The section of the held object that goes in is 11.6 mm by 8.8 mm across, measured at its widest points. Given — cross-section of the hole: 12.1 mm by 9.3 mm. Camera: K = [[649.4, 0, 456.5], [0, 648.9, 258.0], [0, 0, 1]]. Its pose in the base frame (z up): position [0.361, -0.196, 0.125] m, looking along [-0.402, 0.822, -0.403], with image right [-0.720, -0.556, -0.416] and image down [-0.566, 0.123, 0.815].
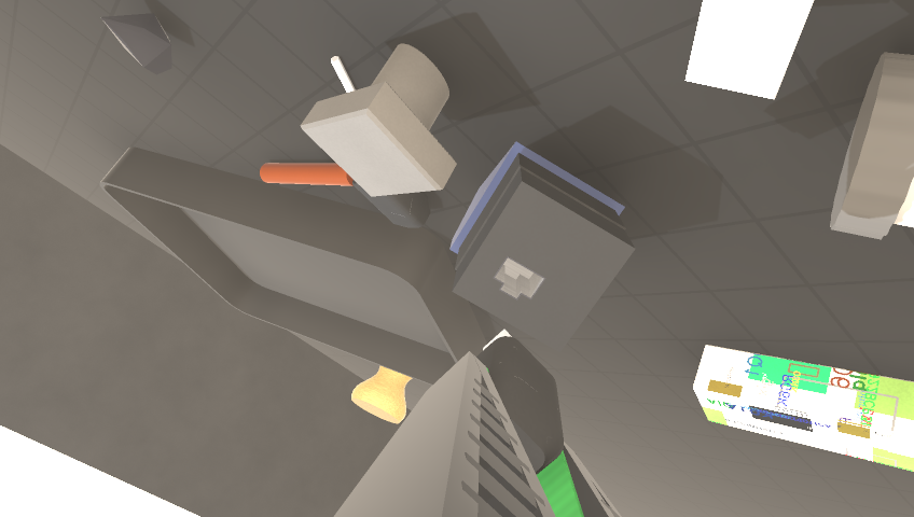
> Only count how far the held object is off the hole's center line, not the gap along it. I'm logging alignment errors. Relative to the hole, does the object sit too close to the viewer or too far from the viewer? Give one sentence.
It sits too far from the viewer.

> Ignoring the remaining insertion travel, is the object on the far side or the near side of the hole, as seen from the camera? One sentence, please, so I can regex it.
It is on the far side.

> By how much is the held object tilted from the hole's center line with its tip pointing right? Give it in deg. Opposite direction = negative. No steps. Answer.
1

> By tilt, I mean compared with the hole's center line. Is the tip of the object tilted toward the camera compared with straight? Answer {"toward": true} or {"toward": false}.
{"toward": false}

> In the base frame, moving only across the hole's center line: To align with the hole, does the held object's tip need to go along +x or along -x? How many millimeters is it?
+x, 0.7 mm

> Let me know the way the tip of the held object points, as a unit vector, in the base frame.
[-0.36, 0.73, -0.58]

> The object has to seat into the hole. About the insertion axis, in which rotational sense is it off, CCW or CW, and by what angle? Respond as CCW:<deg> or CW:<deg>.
CW:15

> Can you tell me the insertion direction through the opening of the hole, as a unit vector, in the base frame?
[-0.24, 0.69, -0.68]

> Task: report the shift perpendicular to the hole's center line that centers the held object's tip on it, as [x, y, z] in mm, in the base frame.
[0.7, -2.9, -3.3]
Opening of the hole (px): (519, 278)
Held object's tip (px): (511, 356)
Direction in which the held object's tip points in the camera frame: [0.10, -0.18, 0.98]

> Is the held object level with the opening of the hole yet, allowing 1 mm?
No
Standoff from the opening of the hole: 40.1 mm
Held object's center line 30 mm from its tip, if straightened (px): (512, 432)
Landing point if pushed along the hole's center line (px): (510, 289)
